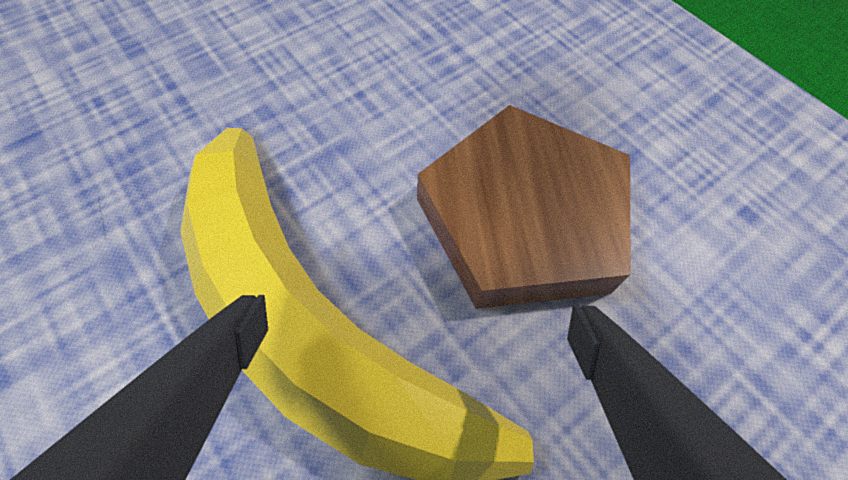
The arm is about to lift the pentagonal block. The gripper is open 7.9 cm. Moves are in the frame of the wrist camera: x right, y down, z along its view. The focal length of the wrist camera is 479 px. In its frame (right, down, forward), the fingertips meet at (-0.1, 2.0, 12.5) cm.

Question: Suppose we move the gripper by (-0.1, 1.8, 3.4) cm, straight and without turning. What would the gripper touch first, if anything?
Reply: The banana

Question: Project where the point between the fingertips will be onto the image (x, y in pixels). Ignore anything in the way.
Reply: (417, 353)

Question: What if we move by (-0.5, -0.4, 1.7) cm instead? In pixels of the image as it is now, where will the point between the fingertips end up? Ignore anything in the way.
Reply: (402, 294)

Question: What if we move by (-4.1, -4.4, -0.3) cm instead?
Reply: (257, 144)

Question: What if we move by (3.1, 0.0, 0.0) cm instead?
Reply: (536, 316)

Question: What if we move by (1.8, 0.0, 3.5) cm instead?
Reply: (472, 300)

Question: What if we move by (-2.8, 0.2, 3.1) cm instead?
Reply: (334, 308)

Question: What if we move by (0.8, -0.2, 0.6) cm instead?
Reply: (449, 304)

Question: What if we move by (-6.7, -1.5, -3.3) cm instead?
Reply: (69, 265)
